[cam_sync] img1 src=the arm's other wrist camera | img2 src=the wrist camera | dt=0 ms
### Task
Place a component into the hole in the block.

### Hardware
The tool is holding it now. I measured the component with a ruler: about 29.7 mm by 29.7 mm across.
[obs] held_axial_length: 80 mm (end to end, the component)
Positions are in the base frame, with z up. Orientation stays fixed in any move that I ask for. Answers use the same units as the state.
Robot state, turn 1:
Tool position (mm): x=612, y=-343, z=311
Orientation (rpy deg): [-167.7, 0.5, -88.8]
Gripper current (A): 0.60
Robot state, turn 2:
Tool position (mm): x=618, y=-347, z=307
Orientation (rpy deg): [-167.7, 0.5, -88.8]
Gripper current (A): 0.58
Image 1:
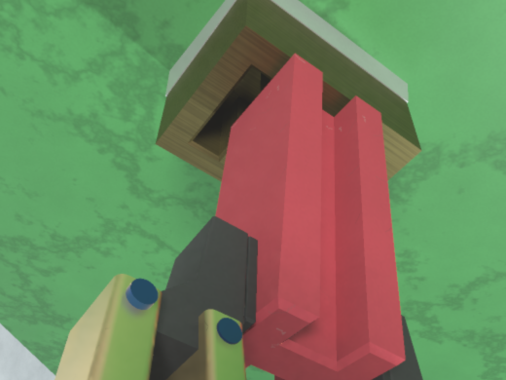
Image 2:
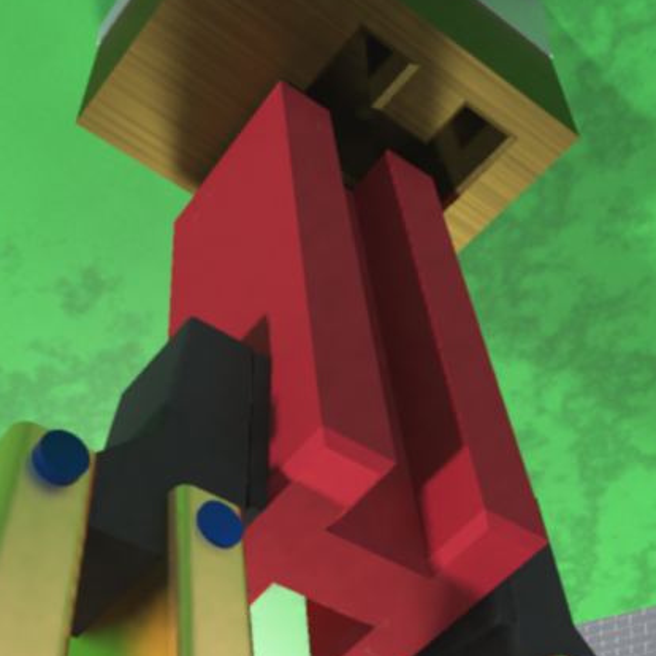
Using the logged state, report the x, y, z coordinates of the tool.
x=618, y=-347, z=307

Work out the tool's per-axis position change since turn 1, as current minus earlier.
x=6, y=-4, z=-4

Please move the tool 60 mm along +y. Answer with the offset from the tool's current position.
x=0, y=60, z=0
